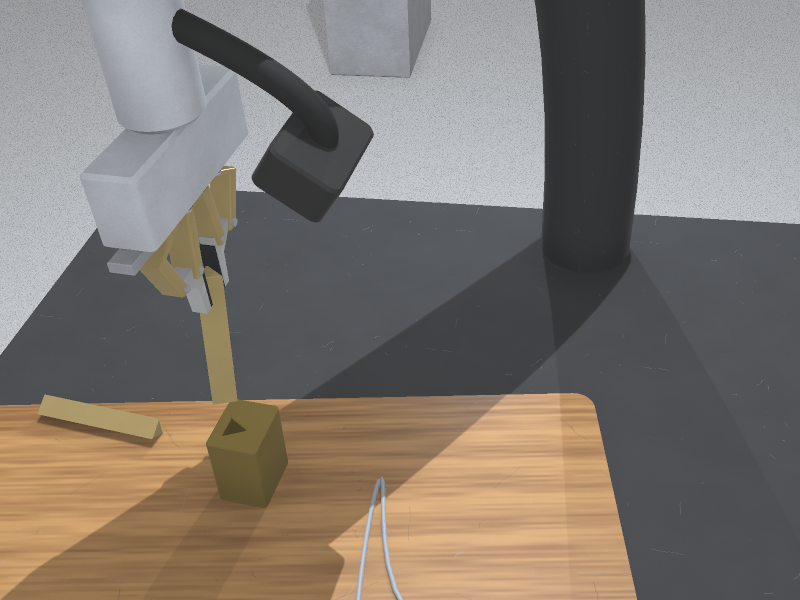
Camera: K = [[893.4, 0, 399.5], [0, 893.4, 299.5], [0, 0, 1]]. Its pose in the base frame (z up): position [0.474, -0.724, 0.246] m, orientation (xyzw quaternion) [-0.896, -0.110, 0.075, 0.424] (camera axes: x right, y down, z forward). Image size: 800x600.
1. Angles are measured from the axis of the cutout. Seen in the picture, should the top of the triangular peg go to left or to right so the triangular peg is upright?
left
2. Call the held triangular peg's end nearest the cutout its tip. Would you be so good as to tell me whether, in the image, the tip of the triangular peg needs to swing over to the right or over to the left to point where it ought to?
It needs to swing 4° over to the right.
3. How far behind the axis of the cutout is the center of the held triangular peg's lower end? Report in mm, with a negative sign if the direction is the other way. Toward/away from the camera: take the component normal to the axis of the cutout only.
1.6
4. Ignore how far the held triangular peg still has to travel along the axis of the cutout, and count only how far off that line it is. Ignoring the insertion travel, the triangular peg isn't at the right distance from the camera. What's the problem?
It's too far from the camera.
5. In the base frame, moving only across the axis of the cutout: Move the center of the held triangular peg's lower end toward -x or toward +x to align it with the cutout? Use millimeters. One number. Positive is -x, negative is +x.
-1.7
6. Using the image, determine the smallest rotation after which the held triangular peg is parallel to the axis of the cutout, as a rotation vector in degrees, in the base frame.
[3, -3, 0]
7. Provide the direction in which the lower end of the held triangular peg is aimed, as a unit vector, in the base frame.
[-0.05, -0.06, -1.00]
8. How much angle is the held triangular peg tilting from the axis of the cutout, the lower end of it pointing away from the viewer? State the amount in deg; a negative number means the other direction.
-1
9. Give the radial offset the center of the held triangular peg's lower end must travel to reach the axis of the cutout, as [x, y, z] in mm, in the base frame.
[1.7, -0.8, 0.0]
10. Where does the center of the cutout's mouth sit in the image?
[233, 427]
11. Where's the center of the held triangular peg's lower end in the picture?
[224, 398]
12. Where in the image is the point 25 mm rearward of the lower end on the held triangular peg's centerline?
[220, 367]
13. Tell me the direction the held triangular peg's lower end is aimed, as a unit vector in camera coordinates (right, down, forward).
[-0.02, 0.80, 0.60]
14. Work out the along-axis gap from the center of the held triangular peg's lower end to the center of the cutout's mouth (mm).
24.3 mm
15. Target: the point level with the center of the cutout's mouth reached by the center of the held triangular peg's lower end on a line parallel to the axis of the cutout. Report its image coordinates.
[231, 426]
